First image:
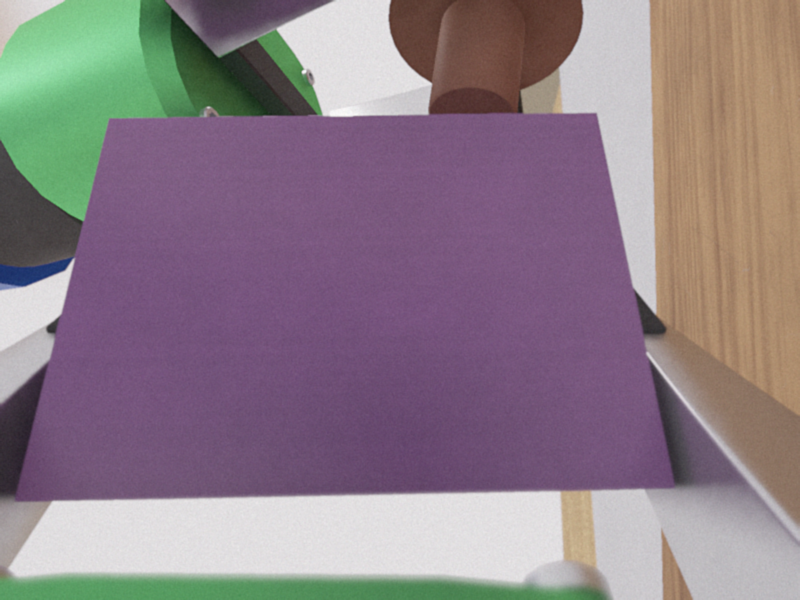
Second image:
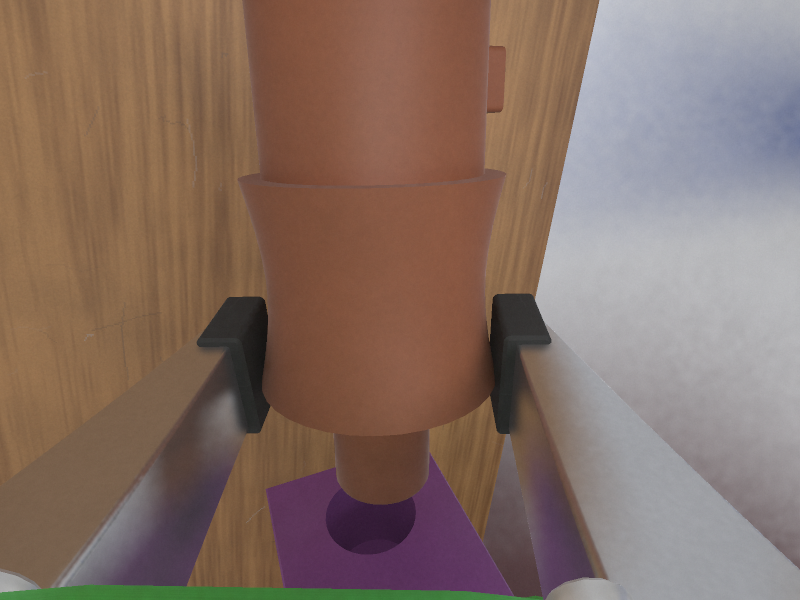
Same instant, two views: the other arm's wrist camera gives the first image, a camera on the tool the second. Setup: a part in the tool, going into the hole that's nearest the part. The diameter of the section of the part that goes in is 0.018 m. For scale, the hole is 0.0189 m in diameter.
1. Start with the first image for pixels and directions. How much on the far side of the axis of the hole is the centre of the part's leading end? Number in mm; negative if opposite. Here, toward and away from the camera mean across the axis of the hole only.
-3.0

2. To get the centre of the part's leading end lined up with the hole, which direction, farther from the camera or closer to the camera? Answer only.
farther
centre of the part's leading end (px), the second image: (383, 473)

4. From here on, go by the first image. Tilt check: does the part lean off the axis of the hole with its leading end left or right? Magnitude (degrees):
10° left

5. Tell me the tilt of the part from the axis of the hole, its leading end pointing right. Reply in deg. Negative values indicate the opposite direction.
-10

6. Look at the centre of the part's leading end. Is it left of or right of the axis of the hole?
left

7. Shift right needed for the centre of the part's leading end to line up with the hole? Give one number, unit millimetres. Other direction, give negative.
1.8
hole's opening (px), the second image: (370, 512)
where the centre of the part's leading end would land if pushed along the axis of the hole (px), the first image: (476, 170)
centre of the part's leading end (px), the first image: (471, 117)
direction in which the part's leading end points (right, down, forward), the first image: [-0.15, 0.95, -0.29]
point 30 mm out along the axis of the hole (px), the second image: (360, 402)
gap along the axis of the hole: 13.0 mm
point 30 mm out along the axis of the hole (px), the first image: (474, 64)
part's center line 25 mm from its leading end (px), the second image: (379, 356)
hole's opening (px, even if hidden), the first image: (486, 178)
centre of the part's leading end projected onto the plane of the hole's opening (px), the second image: (386, 517)
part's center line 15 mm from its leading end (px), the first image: (478, 57)

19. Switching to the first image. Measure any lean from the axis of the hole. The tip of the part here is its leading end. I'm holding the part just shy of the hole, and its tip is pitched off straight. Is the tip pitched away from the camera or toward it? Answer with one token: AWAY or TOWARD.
AWAY
